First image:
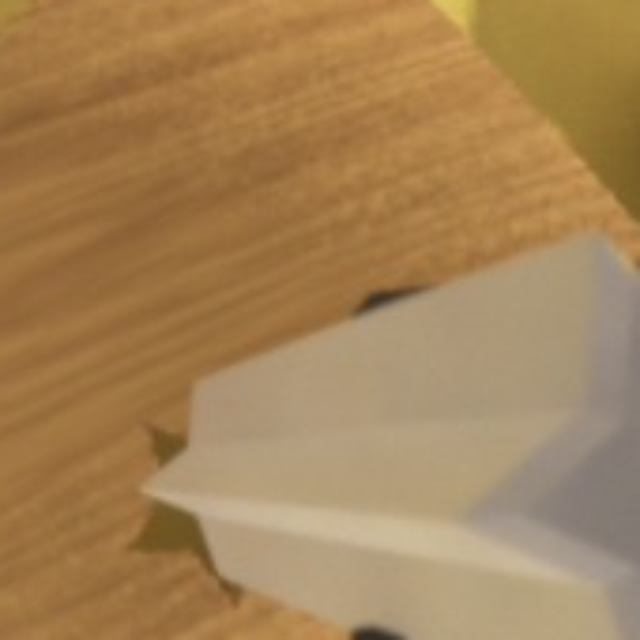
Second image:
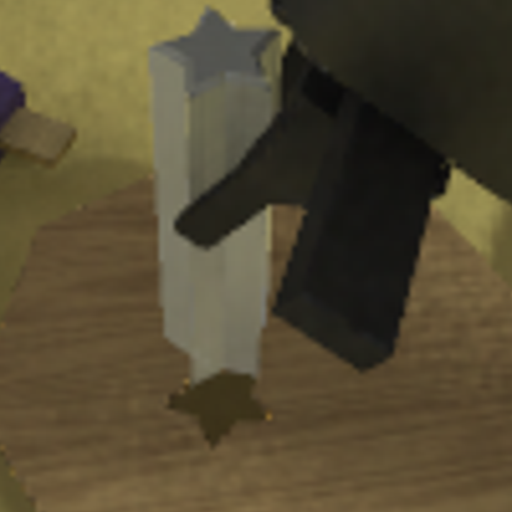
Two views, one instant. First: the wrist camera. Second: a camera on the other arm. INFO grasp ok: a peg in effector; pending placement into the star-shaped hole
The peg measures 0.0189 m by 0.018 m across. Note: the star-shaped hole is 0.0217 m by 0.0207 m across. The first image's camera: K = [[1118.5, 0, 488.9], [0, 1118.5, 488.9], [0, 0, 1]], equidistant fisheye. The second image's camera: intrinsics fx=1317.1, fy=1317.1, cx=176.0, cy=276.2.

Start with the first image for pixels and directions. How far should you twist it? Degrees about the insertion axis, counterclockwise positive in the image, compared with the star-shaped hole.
+19
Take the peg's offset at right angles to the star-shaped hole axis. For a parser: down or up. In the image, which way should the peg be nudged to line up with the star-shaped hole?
down
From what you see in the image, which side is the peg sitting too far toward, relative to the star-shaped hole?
The left
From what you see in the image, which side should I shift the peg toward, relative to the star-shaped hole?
The right
